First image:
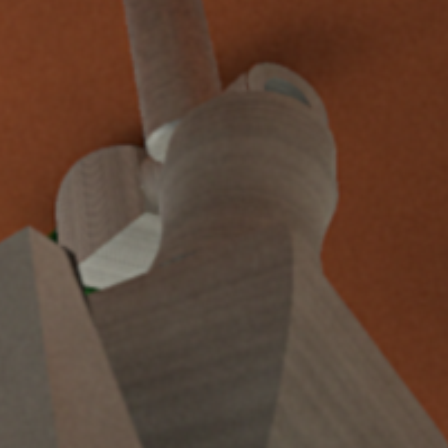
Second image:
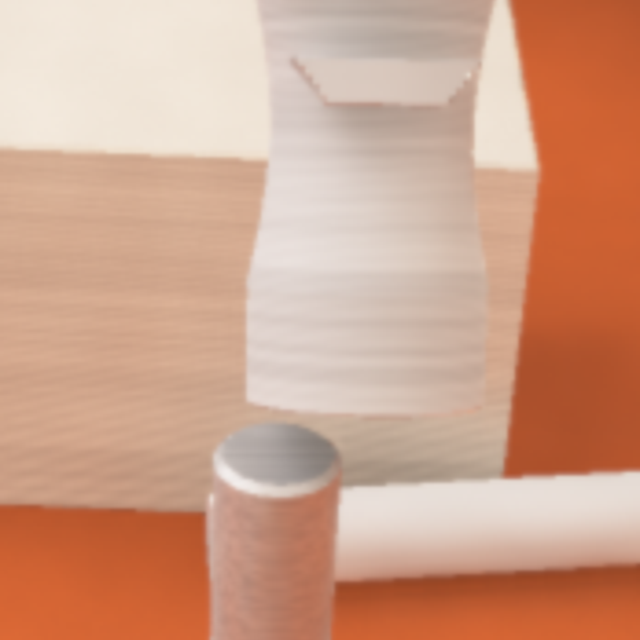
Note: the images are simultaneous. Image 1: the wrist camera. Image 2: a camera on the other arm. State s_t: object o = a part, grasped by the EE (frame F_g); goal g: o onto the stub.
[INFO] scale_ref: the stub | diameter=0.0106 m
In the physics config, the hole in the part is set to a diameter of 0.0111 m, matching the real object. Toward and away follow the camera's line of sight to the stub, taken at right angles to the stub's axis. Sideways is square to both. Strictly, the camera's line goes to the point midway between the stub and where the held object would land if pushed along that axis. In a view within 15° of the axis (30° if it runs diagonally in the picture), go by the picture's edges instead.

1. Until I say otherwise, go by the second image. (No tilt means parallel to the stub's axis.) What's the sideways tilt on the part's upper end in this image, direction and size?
Left, 1.8°
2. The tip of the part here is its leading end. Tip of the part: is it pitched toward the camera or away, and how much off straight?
Toward, 26.2°
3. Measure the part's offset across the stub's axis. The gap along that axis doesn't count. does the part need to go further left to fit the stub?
yes
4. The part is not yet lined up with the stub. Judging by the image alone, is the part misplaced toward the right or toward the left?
Toward the right
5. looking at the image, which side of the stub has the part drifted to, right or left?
right
